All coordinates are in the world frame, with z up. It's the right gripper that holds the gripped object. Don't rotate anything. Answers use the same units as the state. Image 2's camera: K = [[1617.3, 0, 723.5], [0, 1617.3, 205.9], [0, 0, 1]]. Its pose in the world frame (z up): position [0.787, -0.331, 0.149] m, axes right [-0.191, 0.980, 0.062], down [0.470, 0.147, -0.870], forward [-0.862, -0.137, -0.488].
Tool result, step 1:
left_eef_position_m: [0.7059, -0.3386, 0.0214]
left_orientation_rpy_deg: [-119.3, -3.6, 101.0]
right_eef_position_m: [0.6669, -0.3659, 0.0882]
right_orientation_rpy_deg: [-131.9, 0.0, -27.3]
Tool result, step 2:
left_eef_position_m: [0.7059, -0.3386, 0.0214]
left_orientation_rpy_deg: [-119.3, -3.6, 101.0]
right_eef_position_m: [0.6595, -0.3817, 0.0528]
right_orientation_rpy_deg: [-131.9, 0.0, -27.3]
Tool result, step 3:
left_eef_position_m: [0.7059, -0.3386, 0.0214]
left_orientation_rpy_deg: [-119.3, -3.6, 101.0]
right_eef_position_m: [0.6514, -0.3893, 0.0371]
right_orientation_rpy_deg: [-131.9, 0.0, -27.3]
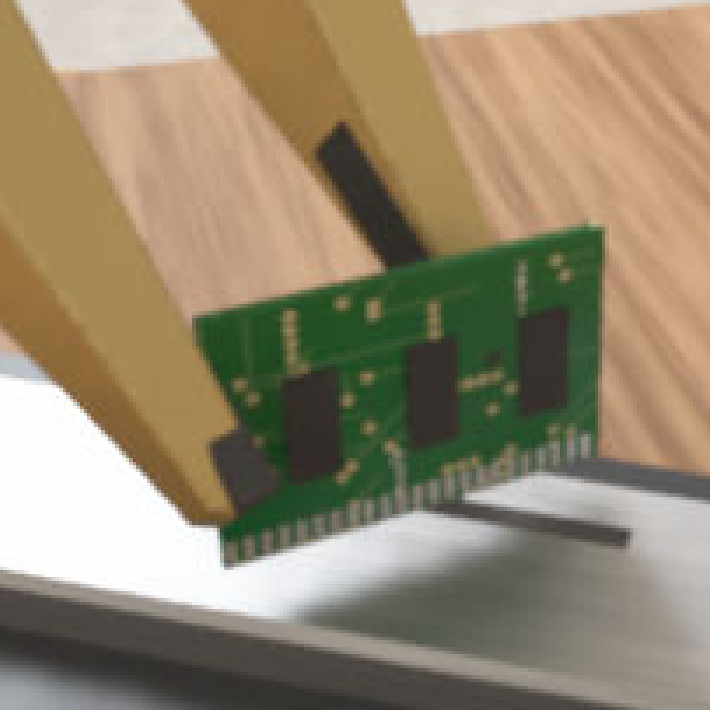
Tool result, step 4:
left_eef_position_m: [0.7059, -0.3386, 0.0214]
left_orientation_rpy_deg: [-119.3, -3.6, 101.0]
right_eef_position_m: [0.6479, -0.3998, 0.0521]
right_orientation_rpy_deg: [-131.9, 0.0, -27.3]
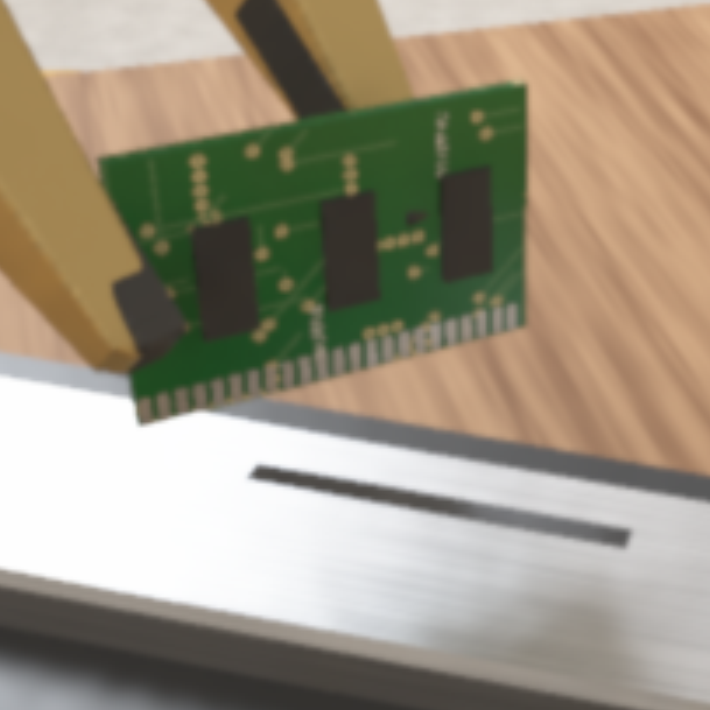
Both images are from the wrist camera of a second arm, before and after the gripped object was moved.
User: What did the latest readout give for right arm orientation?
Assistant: [-131.9, 0.0, -27.3]

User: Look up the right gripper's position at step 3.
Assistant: [0.6514, -0.3893, 0.0371]
